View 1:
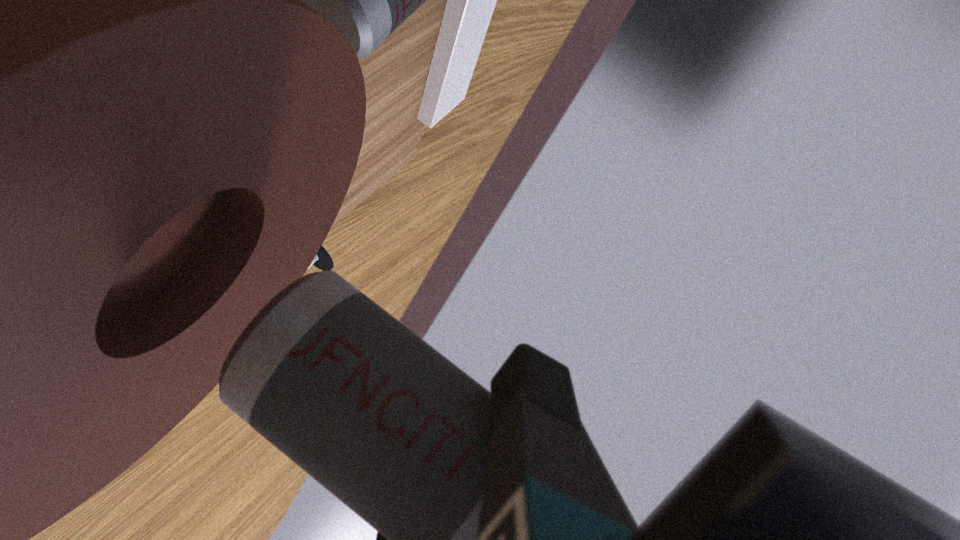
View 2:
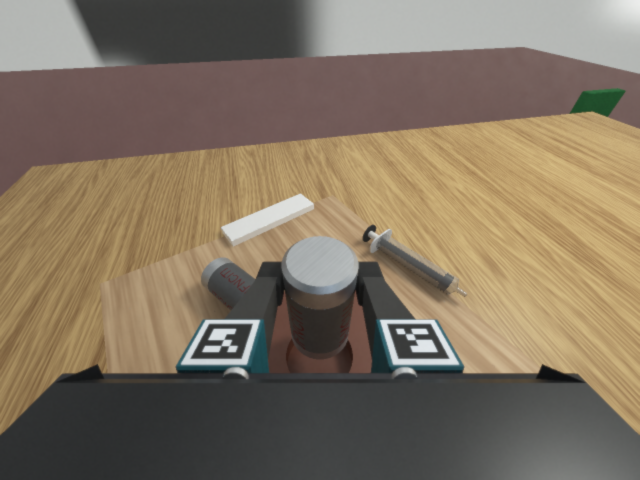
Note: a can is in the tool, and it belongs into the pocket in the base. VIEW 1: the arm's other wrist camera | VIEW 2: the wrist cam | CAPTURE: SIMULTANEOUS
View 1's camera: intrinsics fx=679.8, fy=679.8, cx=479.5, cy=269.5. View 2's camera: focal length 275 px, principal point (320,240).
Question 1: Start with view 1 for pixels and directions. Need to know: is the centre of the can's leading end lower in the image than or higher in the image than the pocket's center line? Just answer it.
Higher

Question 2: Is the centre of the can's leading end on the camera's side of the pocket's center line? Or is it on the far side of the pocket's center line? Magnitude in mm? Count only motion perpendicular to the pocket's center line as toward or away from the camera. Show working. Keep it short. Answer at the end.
View 1: leading end at (274,330), pocket at (188,274)
View 2: leading end at (319,332), pocket at (319,353)
Let g be the gap along the axis, d the offset away from view 1's camera, and s the offset downward in view 1
s ≈ -1.7 mm
In view 1 it looks 17.7 mm out along the axis: 0.91 g + 0.41 d = 17.7
In view 2 it looks 10.5 mm out along the axis: 0.41 g + 0.75 d - 0.51 s = 10.5
Solving: g = 18.1 mm, d = 2.9 mm
So: Far side, 2.9 mm

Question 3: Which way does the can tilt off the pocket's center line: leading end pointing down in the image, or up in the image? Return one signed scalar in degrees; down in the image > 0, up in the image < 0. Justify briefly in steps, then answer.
Leading end at (274,330)
30 mm back along its center line: (401,432)
If it were straight, that would be at (401,431)
The difference has a component of 0.4 px down in the image
At about 5.77 px/mm, that's 0.4 / 5.77 = 0.1 mm
Its back end leans asin(0.1 / 30) = 0° that way
So: 0
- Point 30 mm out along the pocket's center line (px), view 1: (314,375)
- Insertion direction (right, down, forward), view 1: [-0.79, -0.60, 0.11]
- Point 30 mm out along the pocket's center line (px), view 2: (319,327)
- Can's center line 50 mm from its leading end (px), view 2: (319,273)
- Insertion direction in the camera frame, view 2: [0.00, 0.73, 0.69]
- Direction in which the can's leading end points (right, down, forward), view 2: [0.00, 0.72, 0.69]
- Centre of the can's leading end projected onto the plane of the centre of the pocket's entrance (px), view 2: (319,348)
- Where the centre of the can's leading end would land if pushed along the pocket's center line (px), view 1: (200,271)
